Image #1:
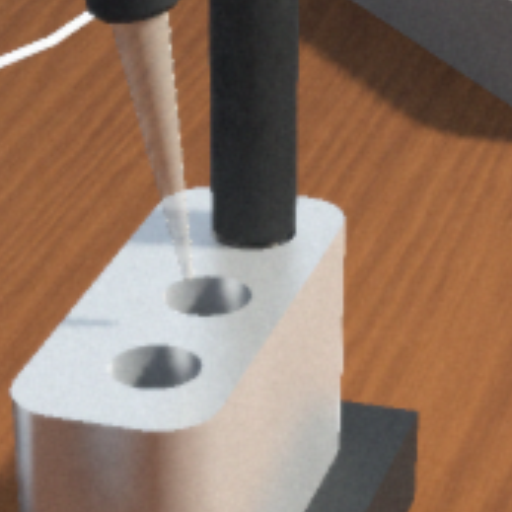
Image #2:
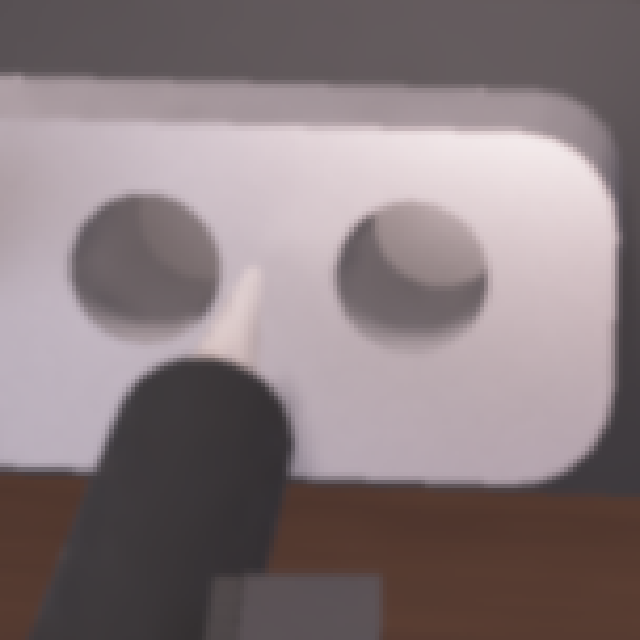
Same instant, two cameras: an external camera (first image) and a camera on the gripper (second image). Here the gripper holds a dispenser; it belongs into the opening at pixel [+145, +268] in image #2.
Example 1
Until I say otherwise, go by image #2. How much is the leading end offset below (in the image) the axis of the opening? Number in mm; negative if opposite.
-0.5
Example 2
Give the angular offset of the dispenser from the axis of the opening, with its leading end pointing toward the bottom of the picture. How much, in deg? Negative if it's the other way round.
-9
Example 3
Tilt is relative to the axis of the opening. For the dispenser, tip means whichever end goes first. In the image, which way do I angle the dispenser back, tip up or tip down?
Tip down
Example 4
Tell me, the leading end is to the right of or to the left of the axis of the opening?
Right
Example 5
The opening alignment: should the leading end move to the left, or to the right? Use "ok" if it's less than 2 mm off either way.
Left
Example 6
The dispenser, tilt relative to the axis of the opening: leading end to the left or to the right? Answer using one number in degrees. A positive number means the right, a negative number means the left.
-2
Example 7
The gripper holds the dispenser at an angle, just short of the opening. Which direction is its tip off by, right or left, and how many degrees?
Left, 2 degrees
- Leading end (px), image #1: (188, 278)
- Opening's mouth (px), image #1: (206, 295)
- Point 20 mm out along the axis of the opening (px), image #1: (205, 149)
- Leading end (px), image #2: (253, 277)
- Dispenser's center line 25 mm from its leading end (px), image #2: (219, 387)
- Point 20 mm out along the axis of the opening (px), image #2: (101, 309)
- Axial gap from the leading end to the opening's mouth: 6.8 mm
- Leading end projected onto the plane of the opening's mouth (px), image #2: (264, 264)
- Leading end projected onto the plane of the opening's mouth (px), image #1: (189, 327)
